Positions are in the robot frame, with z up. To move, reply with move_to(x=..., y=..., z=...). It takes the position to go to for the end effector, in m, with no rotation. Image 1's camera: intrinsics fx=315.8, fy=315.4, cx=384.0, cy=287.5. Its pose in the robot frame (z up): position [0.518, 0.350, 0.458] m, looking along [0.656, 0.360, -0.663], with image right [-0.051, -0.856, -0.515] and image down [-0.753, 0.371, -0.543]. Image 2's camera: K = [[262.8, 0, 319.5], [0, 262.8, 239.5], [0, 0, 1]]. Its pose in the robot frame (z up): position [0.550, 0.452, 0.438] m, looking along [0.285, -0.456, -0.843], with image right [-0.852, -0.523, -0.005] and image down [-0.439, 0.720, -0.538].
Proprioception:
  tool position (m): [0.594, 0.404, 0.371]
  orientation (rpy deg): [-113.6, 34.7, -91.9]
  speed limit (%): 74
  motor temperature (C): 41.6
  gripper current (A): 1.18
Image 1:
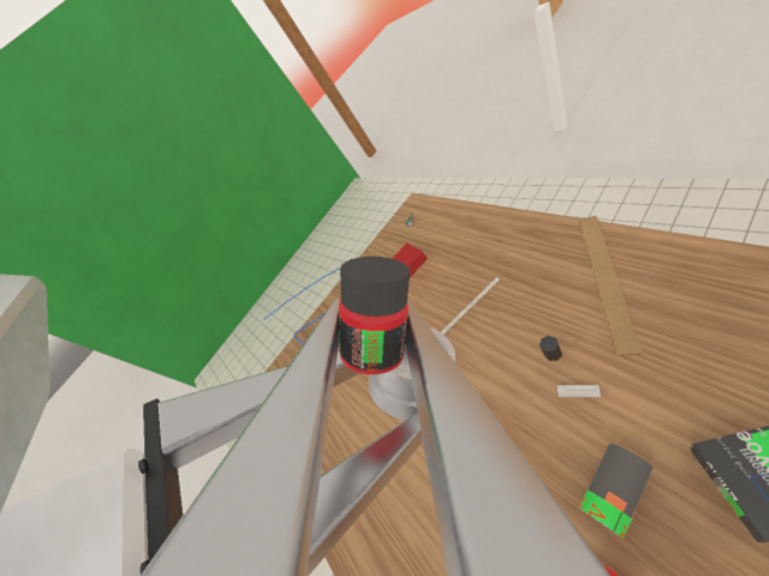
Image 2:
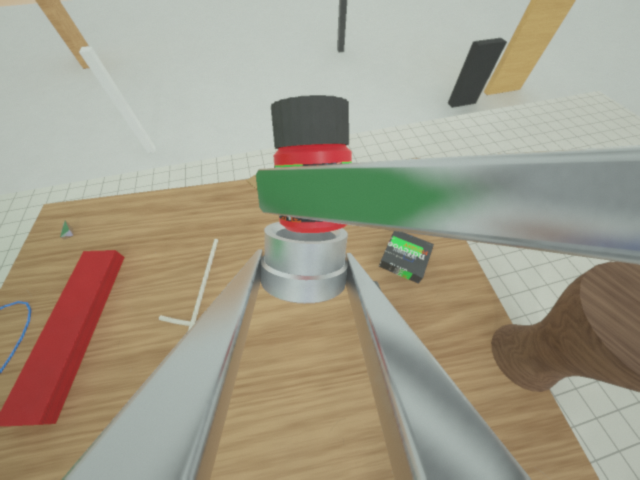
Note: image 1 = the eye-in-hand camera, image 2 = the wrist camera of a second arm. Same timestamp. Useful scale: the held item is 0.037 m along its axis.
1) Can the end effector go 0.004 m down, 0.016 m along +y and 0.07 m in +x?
move_to(x=0.664, y=0.420, z=0.367)

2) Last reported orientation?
[-113.6, 34.7, -91.9]
